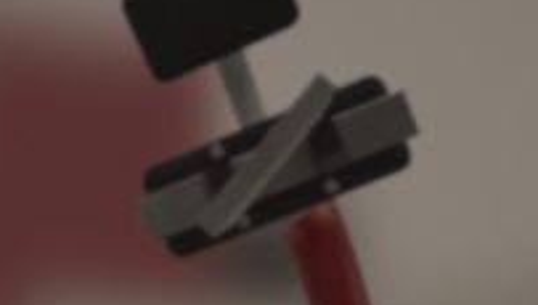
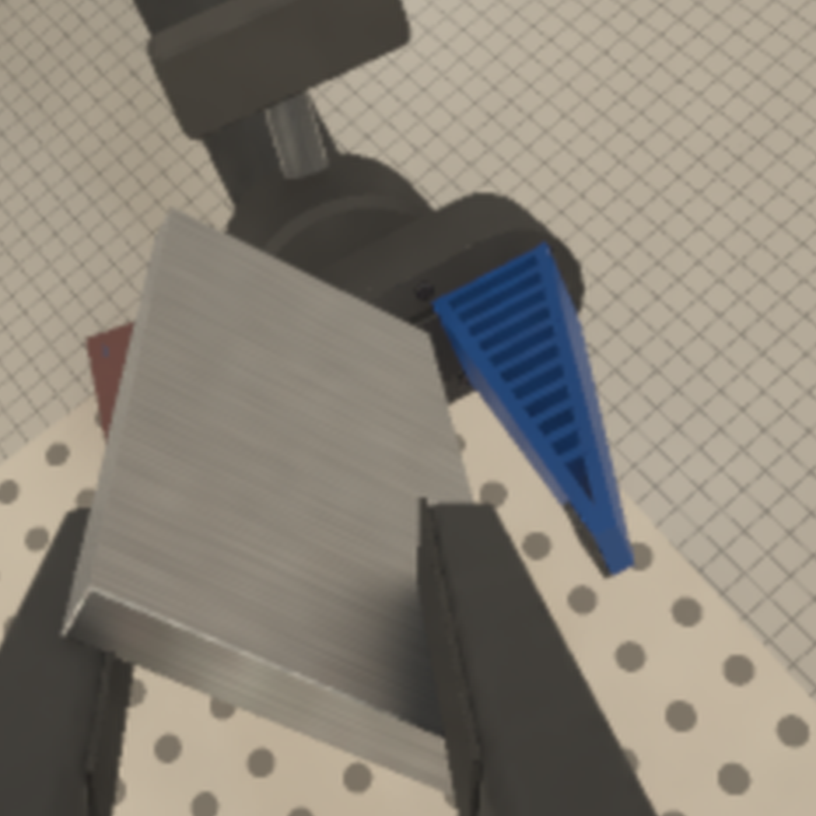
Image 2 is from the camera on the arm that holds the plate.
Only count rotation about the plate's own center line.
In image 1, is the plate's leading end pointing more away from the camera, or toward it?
toward
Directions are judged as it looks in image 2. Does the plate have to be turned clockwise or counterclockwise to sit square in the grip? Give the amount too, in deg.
counterclockwise, 29°
